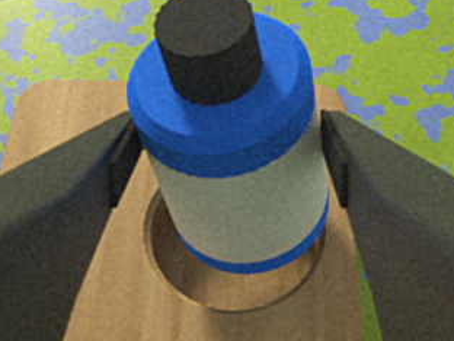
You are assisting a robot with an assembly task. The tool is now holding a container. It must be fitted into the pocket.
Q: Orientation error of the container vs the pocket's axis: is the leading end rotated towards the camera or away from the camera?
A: towards
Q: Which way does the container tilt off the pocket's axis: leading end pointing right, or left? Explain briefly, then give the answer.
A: Leading end at (252, 207)
50 mm back along its center line: (208, 42)
If it were straight, that would be at (254, 46)
The difference has a component of 45.6 px left
At about 6.28 px/mm, that's 45.6 / 6.28 = 7.3 mm
Its top leans asin(7.3 / 50) = 8° that way, so its leading end points right
Final answer: right
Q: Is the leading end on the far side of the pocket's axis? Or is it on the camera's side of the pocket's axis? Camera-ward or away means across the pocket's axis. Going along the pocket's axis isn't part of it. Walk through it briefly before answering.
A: Leading end at (252, 207), pocket at (234, 226)
Gap along the axis ≈ 4.1 mm
Pushed straight in, it lands at (252, 218)
Its miss has a component of 8.1 px away from the camera
Scale that way ≈ 4.31 px/mm
Offset = 8.1 / 4.31 = 1.9 mm
Final answer: far side
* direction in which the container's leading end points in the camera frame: [0.15, 0.67, 0.73]
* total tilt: 8°
